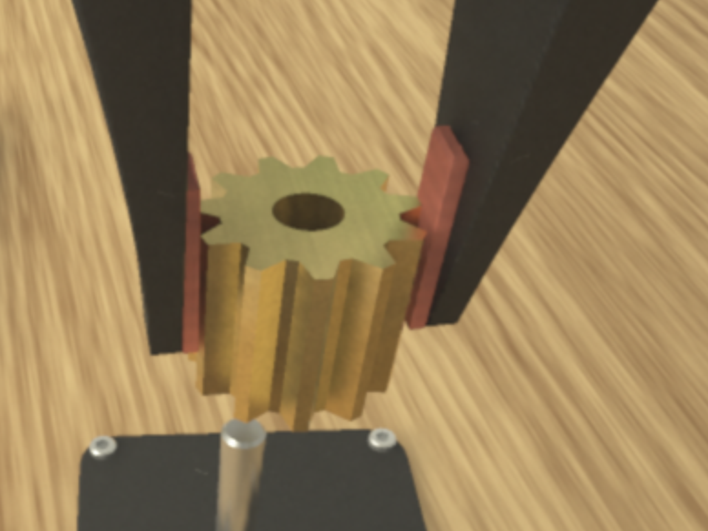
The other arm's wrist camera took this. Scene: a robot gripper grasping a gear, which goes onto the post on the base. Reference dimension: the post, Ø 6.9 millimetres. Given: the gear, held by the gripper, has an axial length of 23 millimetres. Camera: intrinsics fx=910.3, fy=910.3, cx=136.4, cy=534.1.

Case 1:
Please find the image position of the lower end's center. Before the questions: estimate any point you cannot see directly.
x=288, y=362

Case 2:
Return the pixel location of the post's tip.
x=243, y=429

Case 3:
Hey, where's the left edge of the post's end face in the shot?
x=225, y=427

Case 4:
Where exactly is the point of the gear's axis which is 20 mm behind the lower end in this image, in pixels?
x=305, y=235

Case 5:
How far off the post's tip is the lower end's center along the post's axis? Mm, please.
13.5 mm

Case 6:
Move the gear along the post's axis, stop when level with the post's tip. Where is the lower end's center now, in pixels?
x=279, y=430

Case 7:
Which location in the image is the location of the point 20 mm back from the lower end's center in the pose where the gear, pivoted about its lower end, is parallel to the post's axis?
x=304, y=239

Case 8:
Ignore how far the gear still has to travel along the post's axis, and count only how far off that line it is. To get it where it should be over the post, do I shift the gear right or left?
left

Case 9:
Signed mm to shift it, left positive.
5.5 mm

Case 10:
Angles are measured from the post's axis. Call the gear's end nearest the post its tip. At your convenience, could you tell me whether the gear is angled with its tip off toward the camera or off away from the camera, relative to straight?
Toward

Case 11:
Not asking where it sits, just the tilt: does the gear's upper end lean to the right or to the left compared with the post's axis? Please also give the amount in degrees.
0 degrees
